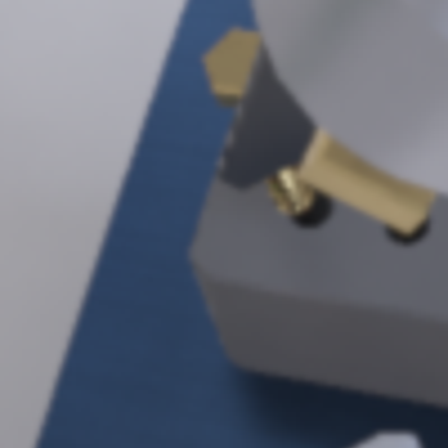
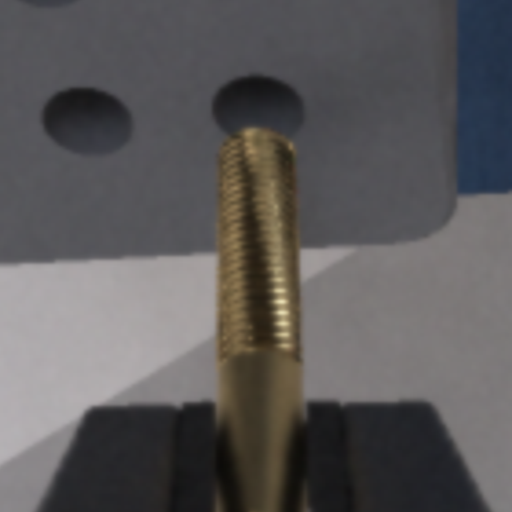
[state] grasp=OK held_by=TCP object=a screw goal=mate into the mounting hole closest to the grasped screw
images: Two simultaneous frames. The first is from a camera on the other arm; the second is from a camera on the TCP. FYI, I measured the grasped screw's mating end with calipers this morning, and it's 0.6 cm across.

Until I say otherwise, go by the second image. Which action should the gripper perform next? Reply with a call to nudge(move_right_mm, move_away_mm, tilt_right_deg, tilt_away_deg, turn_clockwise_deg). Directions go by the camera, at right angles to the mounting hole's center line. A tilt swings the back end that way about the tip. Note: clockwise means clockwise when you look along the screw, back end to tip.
nudge(-0.2, -2.4, -4, 0, 0)
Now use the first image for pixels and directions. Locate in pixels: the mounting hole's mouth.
(310, 207)
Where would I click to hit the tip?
(293, 195)
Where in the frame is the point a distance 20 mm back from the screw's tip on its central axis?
(269, 133)
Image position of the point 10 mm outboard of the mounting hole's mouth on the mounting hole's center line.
(301, 173)
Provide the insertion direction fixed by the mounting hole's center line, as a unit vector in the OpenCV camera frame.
[0.00, 0.48, 0.88]
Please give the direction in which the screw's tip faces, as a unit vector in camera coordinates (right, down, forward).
[0.03, 0.42, 0.91]
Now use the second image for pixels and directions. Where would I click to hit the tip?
(256, 154)
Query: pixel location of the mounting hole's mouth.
(258, 111)
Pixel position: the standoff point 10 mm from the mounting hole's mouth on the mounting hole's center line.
(248, 206)
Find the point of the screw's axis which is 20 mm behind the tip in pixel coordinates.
(259, 359)
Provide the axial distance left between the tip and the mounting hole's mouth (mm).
2.2
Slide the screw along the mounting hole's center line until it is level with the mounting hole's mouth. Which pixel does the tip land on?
(258, 134)
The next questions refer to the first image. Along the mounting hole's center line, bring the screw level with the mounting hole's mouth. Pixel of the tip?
(295, 202)
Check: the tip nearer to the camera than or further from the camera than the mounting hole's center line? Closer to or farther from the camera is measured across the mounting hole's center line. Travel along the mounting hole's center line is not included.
Further
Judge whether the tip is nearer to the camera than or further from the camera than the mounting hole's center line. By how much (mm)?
1.4 mm further
